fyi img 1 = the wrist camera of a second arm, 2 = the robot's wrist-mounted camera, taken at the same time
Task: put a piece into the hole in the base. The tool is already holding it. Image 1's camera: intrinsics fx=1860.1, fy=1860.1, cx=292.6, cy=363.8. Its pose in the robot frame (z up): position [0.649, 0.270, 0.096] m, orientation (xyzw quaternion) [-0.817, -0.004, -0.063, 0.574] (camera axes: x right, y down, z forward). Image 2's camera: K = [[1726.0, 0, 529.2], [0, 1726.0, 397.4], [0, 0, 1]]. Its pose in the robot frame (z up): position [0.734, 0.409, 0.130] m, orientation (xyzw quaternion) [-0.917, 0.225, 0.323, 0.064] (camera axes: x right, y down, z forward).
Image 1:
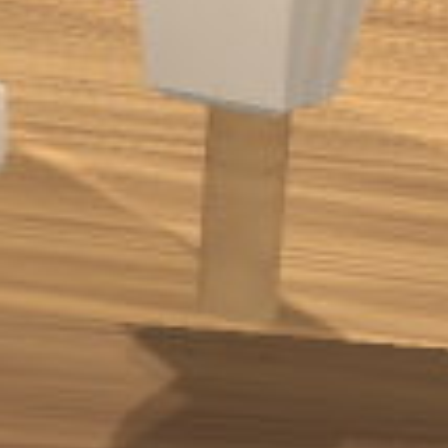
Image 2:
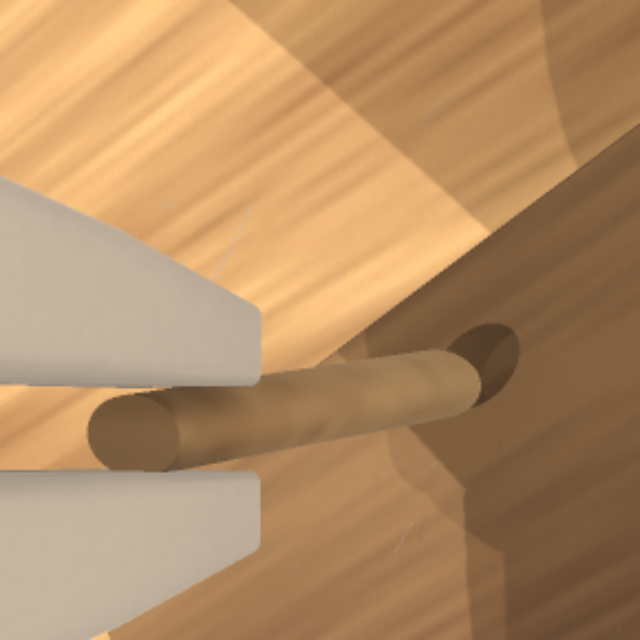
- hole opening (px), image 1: (230, 355)
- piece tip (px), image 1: (235, 311)
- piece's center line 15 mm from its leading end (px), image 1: (245, 166)
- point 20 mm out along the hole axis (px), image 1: (250, 161)
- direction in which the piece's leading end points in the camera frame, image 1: [-0.08, 0.91, 0.41]
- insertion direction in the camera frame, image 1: [-0.11, 0.94, 0.33]
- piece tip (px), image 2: (434, 384)
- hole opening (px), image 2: (475, 366)
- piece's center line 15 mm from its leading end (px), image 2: (279, 410)
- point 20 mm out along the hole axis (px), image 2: (272, 371)
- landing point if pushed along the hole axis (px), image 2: (481, 382)
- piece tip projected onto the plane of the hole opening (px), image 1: (230, 359)

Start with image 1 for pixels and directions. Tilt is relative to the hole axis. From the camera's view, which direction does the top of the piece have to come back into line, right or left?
Right

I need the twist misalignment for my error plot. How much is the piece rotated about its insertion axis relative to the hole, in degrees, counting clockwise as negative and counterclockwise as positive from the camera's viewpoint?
-27°

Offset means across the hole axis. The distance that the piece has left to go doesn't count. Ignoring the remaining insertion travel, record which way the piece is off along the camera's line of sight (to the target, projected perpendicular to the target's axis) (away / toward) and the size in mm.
Toward, 1.3 mm

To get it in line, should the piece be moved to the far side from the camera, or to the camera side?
To the far side from the camera, 1.3 mm.

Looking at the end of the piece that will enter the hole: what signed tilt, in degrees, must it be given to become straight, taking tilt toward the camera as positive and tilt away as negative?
5°
